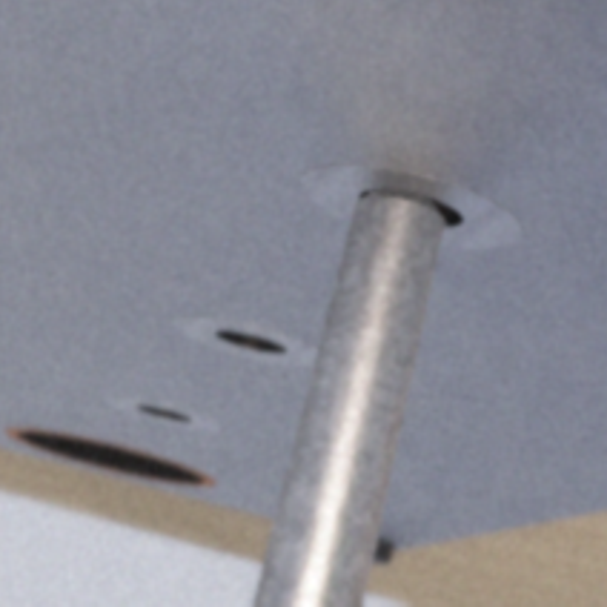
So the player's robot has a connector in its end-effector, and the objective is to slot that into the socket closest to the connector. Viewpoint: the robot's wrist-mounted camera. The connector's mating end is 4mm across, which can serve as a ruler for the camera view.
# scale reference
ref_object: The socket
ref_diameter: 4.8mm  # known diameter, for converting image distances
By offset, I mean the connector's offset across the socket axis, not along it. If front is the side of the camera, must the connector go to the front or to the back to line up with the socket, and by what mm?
To the back, 1.6 mm.
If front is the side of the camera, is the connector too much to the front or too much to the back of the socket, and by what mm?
Too much to the front, 1.6 mm.
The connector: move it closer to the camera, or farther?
Farther
